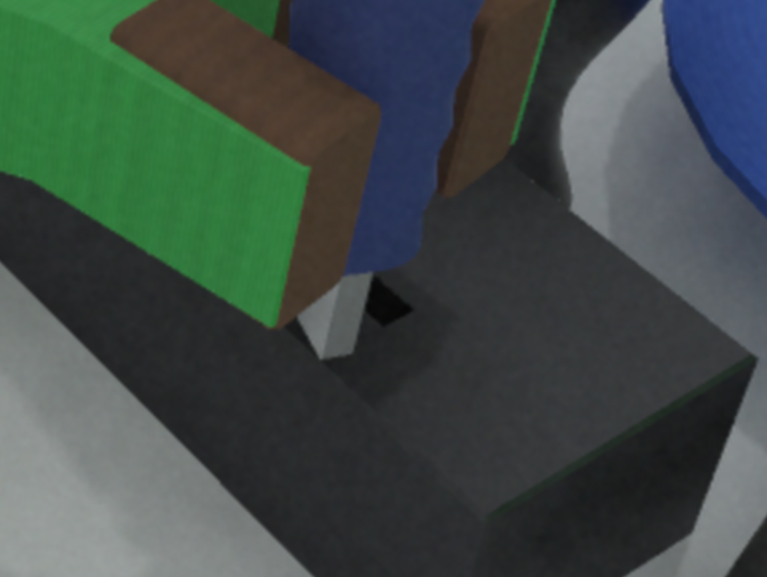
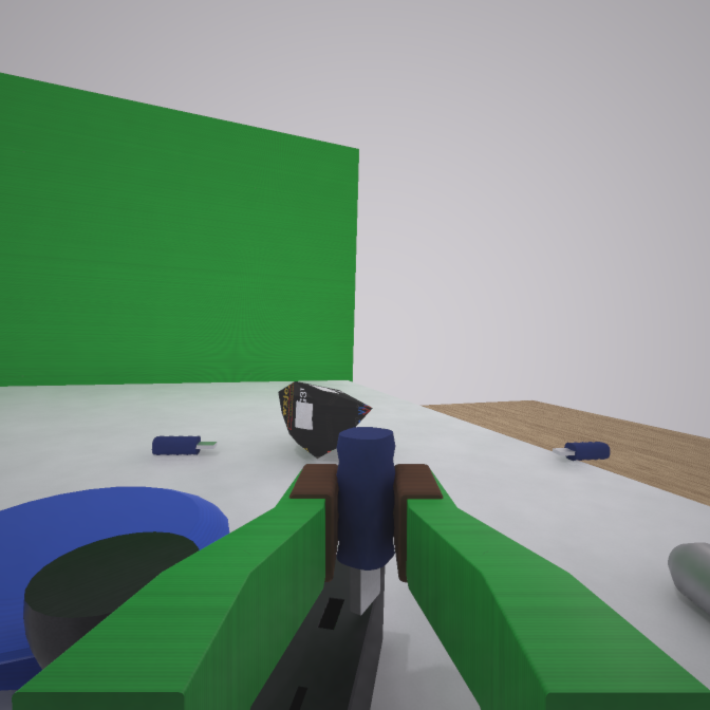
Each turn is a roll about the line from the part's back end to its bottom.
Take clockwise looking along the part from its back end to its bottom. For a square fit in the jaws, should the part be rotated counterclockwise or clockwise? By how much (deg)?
29° counterclockwise
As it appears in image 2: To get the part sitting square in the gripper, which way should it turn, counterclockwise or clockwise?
Counterclockwise
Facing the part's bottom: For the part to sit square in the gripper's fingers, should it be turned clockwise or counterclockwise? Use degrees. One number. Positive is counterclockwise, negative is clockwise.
-29
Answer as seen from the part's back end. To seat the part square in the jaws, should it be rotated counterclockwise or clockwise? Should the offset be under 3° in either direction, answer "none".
Counterclockwise
